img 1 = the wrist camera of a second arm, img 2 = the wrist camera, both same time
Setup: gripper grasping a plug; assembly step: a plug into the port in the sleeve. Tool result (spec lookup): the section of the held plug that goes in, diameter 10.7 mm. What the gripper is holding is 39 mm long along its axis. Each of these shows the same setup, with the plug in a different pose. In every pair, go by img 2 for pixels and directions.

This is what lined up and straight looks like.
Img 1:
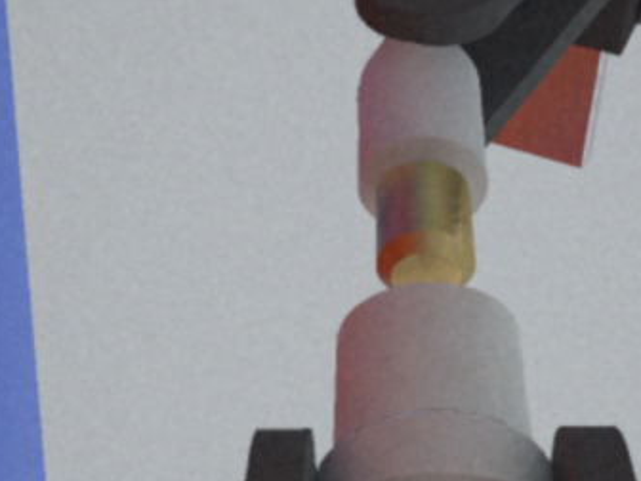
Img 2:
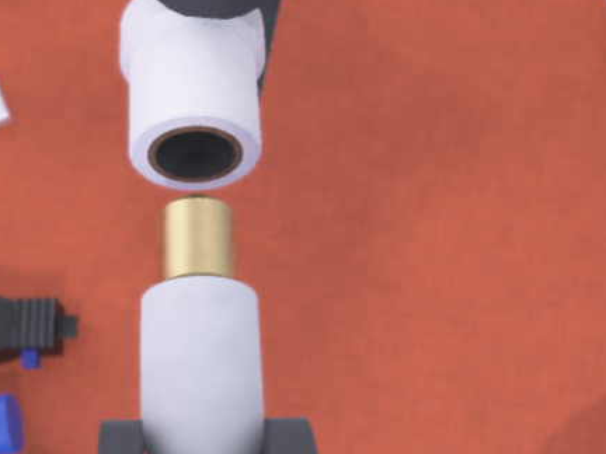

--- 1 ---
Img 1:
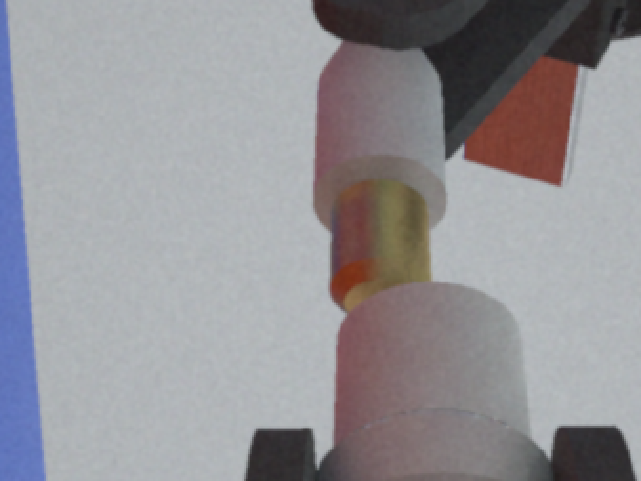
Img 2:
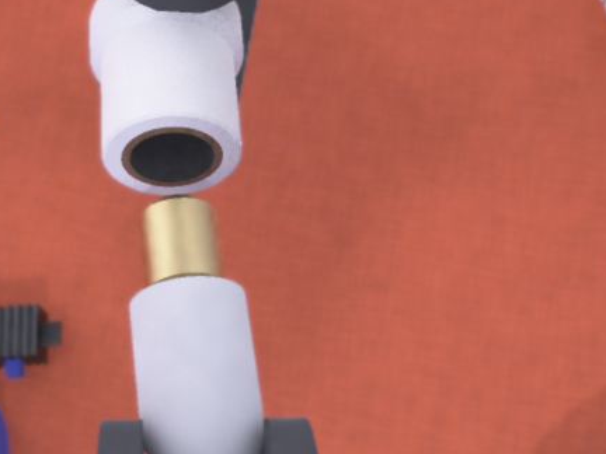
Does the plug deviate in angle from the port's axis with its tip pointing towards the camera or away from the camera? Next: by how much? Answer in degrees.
0°
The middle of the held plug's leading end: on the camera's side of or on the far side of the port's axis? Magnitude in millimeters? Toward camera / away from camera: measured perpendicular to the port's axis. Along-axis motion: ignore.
Far side, 4.8 mm
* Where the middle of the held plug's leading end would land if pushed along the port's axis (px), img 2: (174, 178)
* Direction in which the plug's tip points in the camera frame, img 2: [-0.11, -0.92, 0.38]

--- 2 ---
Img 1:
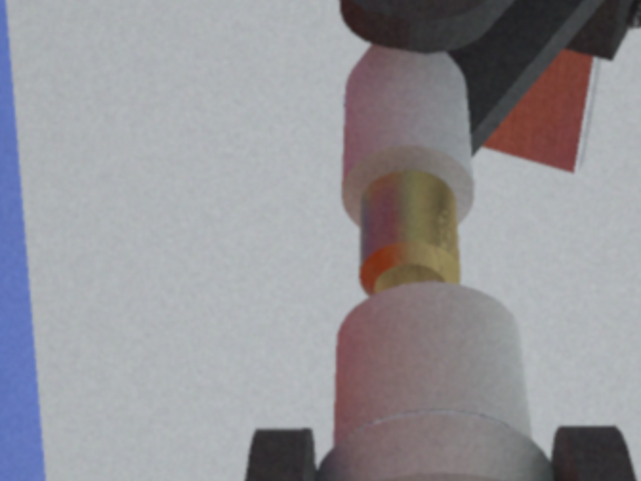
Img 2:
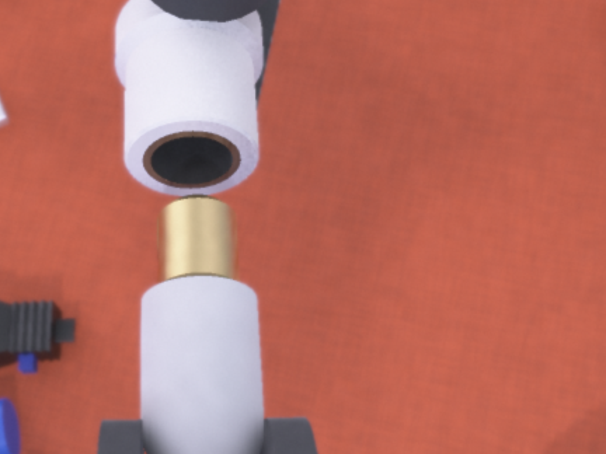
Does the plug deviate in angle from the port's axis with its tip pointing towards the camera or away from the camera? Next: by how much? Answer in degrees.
0°
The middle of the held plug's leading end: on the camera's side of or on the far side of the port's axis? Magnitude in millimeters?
Far side, 1.7 mm
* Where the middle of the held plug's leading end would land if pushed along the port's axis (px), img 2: (195, 168)
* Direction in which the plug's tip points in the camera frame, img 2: [-0.02, -0.92, 0.39]

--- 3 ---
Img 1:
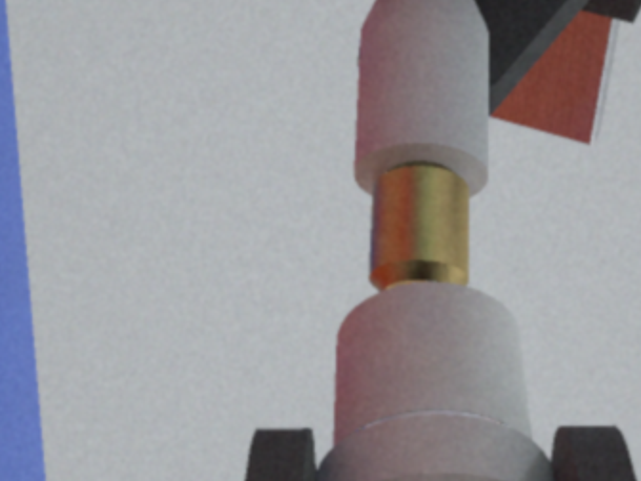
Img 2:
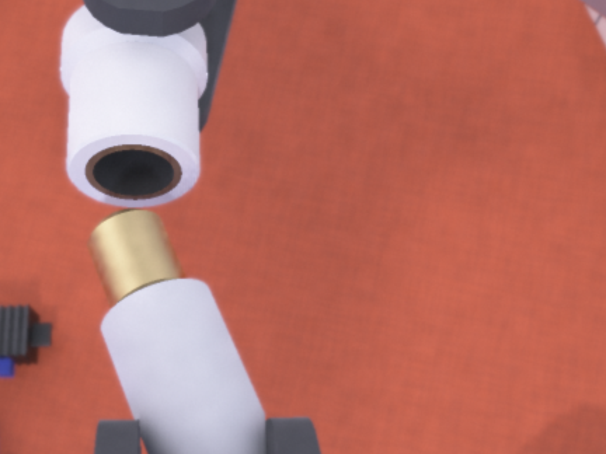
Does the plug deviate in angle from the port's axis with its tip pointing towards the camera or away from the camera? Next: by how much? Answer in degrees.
Away, 3°
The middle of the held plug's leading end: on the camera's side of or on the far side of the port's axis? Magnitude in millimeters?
Far side, 0.9 mm
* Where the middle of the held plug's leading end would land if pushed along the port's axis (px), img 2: (121, 176)
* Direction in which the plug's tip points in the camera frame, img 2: [-0.36, -0.85, 0.39]

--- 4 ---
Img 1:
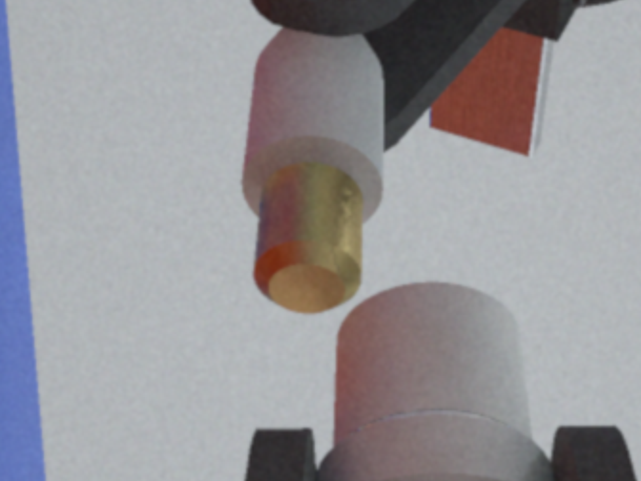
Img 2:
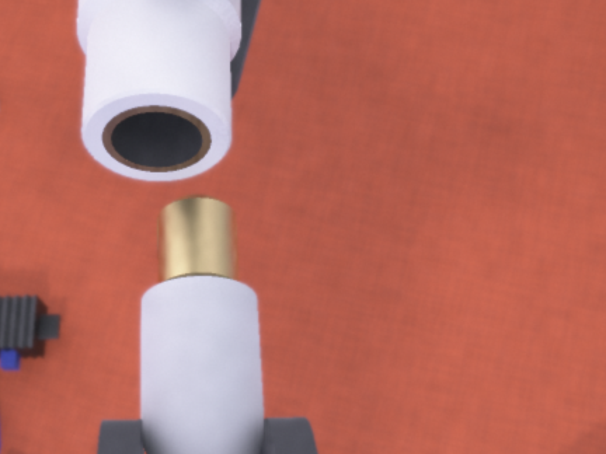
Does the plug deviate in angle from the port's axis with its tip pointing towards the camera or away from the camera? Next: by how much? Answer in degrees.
0°
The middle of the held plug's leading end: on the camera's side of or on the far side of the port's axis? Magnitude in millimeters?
Far side, 12.0 mm
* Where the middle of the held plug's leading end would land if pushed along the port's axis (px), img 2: (196, 194)
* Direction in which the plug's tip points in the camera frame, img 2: [-0.02, -0.92, 0.39]
